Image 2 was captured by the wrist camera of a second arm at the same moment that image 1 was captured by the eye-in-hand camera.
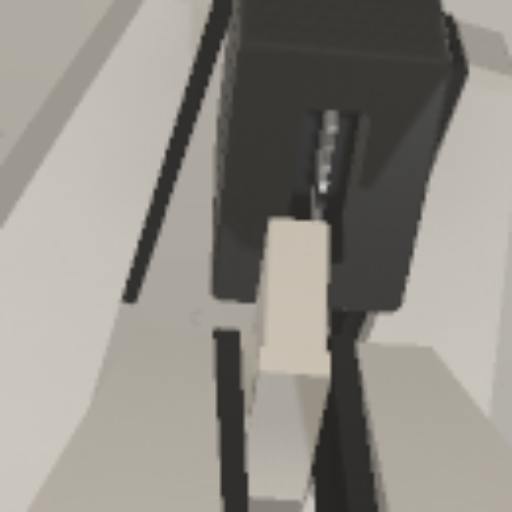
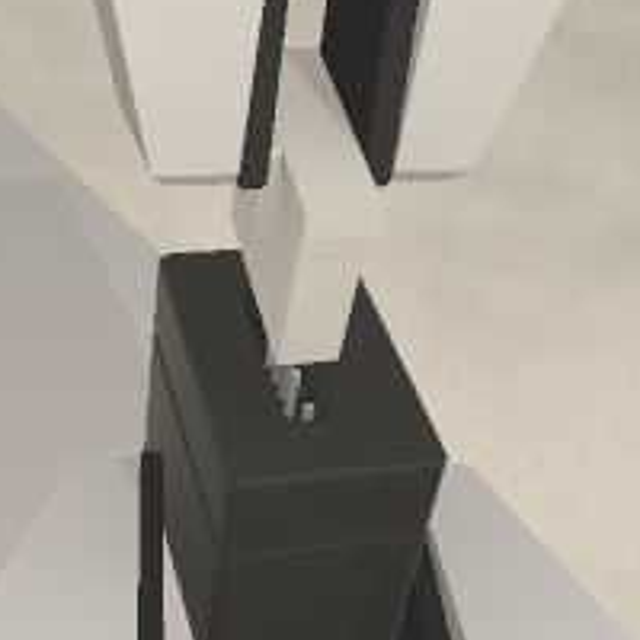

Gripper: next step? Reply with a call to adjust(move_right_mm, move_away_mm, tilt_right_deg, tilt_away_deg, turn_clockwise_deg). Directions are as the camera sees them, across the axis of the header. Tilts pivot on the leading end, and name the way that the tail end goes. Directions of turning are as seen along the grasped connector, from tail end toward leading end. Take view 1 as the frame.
adjust(3.1, -2.1, 3, -8, 0)
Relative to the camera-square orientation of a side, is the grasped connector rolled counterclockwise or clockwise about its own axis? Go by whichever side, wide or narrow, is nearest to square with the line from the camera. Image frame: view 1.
clockwise
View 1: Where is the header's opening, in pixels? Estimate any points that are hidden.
[325, 189]
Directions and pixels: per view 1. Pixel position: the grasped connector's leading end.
[288, 280]
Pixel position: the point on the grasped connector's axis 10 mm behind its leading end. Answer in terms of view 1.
[284, 385]
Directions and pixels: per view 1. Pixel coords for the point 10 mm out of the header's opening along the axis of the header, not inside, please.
[328, 273]
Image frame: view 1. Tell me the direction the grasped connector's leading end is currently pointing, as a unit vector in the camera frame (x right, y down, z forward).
[0.02, -0.78, 0.63]
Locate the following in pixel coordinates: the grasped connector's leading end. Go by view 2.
[281, 285]
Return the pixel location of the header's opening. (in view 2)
[294, 348]
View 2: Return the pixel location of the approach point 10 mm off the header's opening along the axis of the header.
[312, 243]
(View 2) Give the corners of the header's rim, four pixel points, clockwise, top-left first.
[237, 288], [300, 284], [357, 415], [288, 421]
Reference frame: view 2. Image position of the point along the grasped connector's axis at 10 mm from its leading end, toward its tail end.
[301, 181]
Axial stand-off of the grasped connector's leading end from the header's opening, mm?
8 mm
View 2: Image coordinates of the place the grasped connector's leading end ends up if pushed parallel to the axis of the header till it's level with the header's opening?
[268, 373]
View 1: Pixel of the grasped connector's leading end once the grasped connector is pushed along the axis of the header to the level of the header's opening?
[287, 210]
